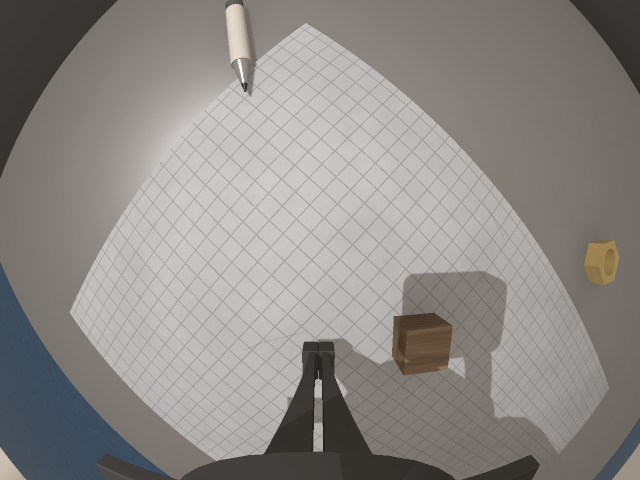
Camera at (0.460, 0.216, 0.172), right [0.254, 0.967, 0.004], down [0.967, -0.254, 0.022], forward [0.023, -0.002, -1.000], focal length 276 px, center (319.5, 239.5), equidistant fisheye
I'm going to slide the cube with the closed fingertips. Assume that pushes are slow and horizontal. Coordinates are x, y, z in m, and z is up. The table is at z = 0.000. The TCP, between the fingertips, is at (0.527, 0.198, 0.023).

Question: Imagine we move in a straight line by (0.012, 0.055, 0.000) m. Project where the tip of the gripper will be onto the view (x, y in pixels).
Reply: (412, 348)

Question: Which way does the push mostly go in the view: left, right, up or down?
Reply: right

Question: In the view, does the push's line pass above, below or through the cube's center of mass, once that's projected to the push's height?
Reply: Through it

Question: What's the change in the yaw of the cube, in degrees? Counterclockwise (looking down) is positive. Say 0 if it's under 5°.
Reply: 0

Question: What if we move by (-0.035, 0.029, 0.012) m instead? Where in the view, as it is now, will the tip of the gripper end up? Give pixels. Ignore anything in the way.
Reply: (355, 290)
